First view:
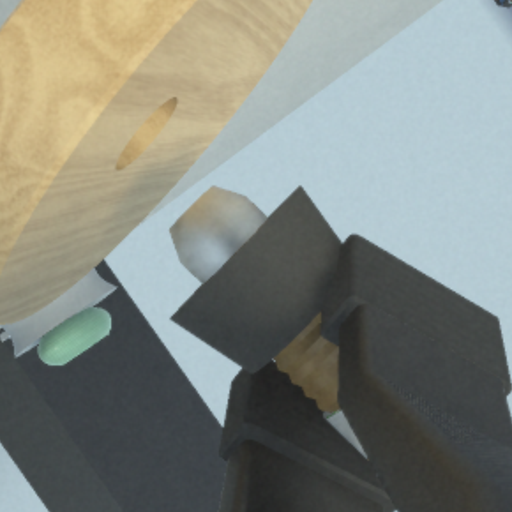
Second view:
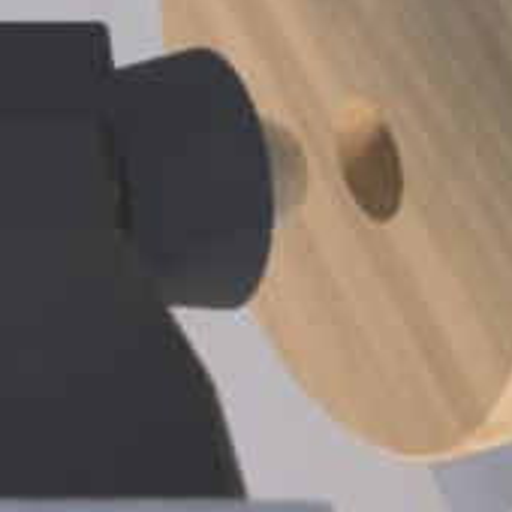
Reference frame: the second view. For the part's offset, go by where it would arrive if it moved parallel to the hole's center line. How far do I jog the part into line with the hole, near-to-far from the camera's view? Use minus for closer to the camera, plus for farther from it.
+4.2 mm
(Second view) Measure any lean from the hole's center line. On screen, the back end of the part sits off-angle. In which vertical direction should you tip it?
Down
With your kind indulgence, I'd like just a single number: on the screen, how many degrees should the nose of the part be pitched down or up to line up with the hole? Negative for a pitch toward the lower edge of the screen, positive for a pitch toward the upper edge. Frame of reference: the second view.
+6°
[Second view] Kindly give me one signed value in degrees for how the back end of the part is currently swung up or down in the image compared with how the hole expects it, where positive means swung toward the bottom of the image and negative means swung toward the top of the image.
-6°
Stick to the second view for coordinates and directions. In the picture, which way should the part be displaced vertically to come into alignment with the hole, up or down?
Down
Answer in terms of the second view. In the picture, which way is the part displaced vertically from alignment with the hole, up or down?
Up
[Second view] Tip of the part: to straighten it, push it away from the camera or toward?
Toward
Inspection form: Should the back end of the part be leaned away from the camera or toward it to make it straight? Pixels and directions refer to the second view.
The back end should be leaned 4° away from the camera.
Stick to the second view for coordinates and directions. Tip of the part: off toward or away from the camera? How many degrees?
Away, 4°
